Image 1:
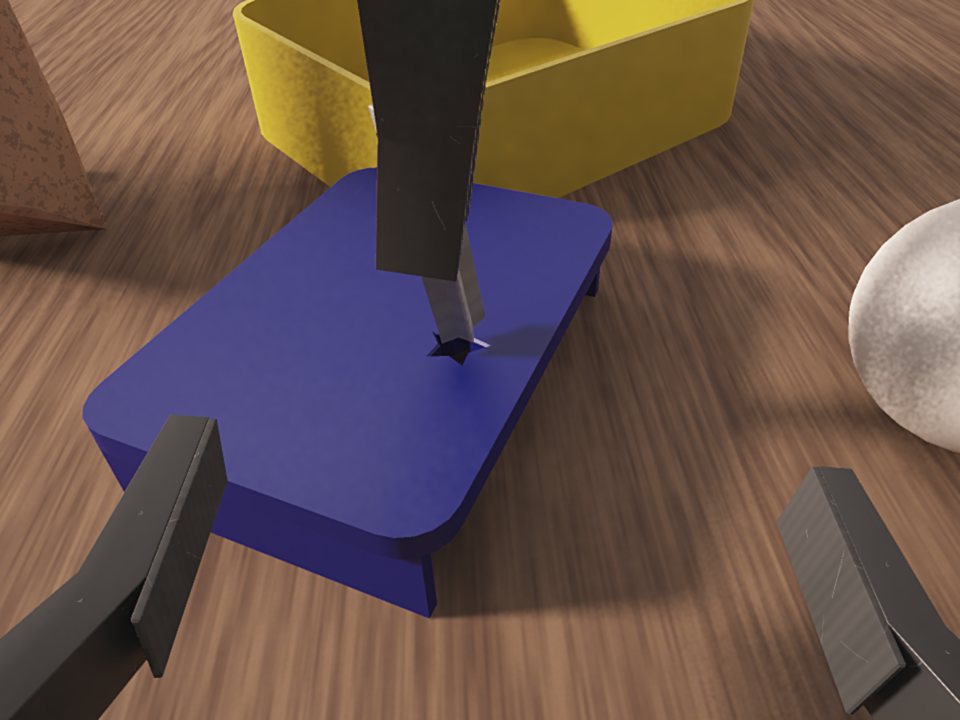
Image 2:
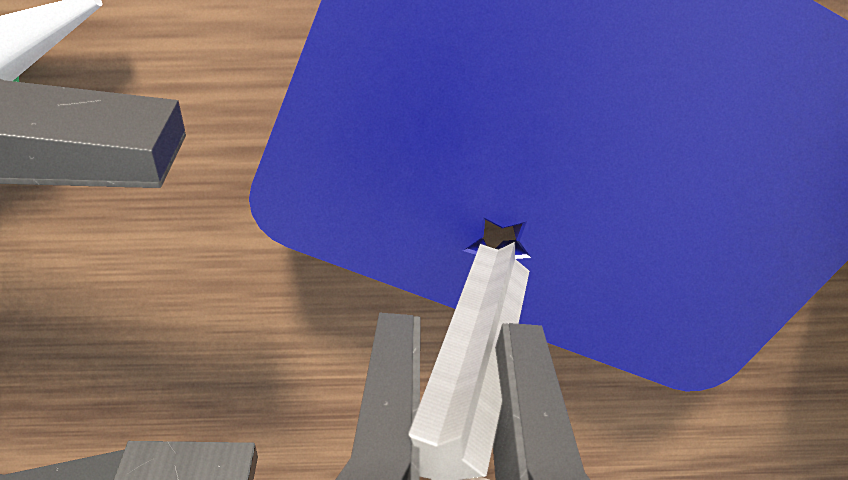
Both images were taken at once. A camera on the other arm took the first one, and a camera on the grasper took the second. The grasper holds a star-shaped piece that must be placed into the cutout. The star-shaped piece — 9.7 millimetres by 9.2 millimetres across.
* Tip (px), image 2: [500, 263]
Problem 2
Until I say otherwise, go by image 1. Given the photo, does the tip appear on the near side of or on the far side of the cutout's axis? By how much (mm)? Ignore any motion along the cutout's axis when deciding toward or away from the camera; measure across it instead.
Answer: 0.3 mm to the near side
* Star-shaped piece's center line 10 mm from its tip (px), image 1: [450, 292]
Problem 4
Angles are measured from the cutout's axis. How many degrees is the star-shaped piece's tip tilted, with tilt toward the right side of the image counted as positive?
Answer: 7°
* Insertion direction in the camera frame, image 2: [-0.02, -0.54, 0.84]
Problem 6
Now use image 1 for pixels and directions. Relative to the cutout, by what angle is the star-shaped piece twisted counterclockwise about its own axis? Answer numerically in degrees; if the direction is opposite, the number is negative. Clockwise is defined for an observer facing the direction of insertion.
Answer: 19
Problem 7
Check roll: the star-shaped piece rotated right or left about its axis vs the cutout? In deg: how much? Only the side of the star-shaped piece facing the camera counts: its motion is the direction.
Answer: 19° right
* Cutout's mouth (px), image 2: [499, 244]
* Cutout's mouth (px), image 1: [456, 344]
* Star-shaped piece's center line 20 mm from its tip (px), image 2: [482, 325]
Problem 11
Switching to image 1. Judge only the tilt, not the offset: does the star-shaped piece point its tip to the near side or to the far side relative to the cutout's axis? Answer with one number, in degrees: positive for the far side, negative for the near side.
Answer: 15
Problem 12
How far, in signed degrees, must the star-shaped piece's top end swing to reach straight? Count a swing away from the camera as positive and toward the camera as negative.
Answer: +15°
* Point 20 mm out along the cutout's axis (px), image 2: [513, 315]
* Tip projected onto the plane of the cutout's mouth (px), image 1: [461, 344]
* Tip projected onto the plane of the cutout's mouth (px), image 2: [497, 248]
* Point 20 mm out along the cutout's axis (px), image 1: [450, 256]
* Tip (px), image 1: [459, 325]
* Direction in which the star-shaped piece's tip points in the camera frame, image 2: [0.24, -0.43, 0.87]
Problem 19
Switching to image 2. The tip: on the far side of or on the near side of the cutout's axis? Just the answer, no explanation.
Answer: Far side
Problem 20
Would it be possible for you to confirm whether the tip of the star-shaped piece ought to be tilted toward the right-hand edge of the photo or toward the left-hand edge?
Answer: It ought to be tilted toward the left-hand edge.
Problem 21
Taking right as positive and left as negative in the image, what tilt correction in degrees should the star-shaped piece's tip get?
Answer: -13°
